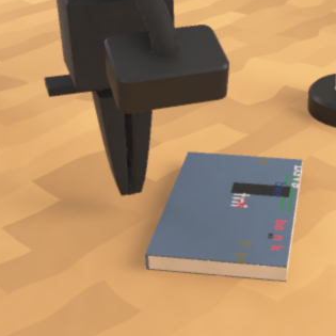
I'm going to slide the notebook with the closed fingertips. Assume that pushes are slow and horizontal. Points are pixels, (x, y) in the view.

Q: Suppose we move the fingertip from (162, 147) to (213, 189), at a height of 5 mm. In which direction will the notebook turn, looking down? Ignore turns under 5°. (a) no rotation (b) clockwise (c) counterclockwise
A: b
